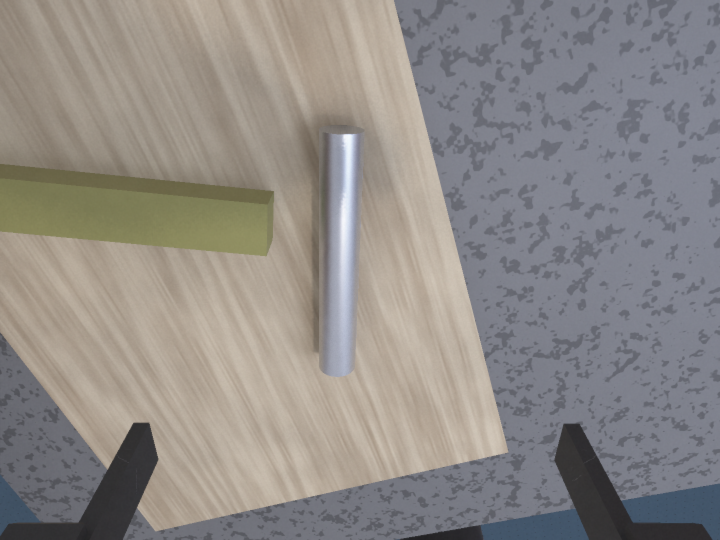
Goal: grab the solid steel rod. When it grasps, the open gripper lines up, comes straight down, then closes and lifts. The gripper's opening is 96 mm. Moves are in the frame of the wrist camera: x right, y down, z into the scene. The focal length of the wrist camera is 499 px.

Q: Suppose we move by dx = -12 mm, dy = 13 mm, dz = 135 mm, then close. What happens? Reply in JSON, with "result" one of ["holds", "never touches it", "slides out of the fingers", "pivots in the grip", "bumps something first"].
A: {"result": "never touches it"}

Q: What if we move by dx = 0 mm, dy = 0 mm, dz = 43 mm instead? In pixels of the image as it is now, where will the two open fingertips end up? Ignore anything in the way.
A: (209, 394) and (505, 394)

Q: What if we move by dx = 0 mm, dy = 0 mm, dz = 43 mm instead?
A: (209, 395) and (506, 396)

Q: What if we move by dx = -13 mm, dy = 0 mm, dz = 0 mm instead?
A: (102, 438) and (504, 439)
